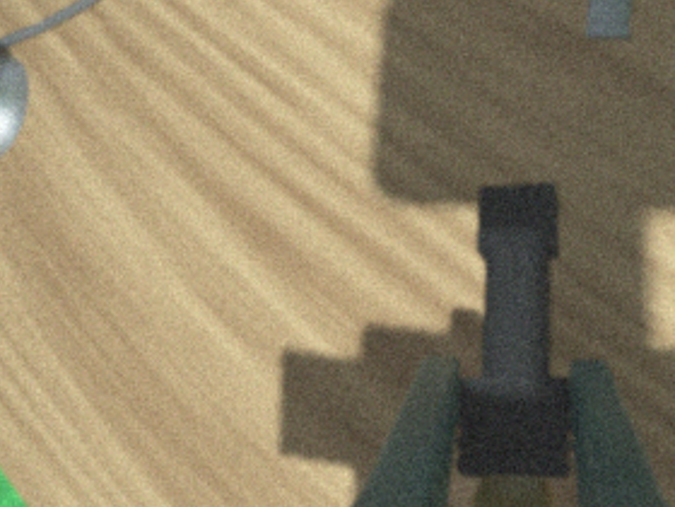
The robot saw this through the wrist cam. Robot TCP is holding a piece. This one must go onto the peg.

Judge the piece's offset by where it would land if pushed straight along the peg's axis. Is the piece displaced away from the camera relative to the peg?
Yes
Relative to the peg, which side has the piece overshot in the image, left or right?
Left
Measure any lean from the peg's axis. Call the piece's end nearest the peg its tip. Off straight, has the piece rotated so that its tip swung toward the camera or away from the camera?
Away from the camera
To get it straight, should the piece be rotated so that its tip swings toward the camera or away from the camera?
Toward the camera
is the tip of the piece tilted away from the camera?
yes
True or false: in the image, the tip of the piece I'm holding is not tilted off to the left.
False
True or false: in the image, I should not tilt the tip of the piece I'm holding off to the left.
True
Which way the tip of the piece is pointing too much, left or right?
It points too much to the left.
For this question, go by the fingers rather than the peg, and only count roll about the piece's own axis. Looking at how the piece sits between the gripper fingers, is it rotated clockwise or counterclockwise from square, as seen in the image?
Counterclockwise
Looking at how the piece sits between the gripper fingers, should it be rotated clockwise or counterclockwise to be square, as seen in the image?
Clockwise
